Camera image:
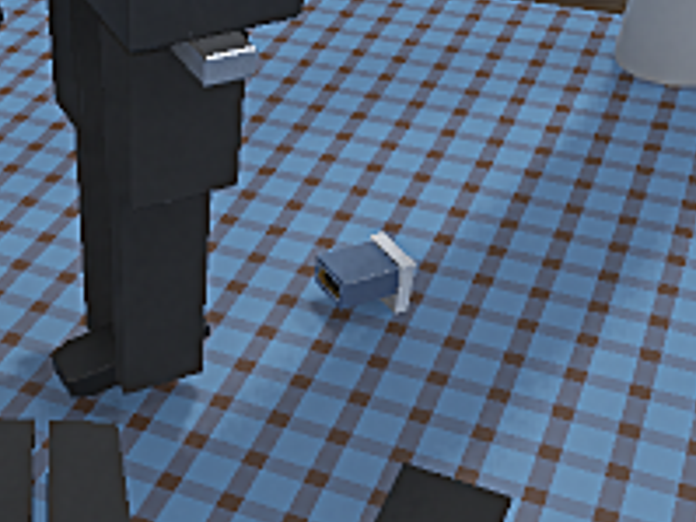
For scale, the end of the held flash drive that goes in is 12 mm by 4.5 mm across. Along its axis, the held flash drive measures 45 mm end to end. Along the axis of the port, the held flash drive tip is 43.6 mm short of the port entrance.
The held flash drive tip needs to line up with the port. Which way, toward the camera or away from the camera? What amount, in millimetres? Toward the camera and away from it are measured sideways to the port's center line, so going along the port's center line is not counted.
Unclear from this view: probably between 6 mm toward and 4 mm away. A closer look or another angle would help.
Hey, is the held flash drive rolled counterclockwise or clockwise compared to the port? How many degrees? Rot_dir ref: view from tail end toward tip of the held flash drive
Unclear from this view: probably between 29 degrees clockwise and 11 degrees counterclockwise. I'd look again from closer, or from another side.
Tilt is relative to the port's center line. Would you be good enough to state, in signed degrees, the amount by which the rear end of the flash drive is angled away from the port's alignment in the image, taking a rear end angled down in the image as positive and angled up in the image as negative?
+6°
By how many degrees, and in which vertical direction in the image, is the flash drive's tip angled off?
6° up
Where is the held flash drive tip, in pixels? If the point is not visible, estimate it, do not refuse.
(200, 318)
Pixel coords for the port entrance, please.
(329, 282)
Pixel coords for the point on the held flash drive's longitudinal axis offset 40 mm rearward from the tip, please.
(78, 368)
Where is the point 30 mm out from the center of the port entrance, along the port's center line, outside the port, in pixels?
(240, 307)
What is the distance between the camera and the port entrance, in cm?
33.8 cm
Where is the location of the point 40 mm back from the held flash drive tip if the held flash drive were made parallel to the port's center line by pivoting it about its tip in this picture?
(74, 353)
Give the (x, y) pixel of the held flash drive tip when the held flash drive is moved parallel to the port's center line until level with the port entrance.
(331, 282)
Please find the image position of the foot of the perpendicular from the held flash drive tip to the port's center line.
(199, 318)
